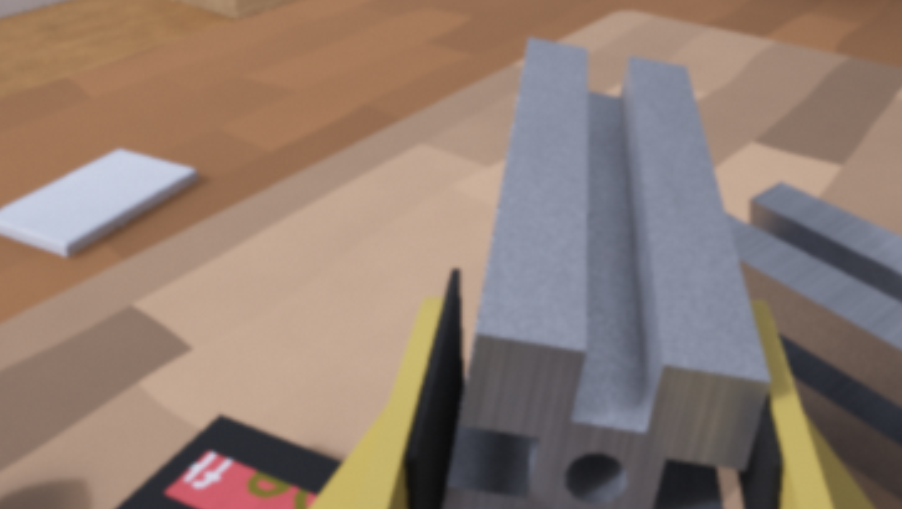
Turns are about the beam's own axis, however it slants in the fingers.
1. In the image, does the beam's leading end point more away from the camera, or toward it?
Away
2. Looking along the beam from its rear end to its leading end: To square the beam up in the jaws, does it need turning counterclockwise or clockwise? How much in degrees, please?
Counterclockwise, 11°
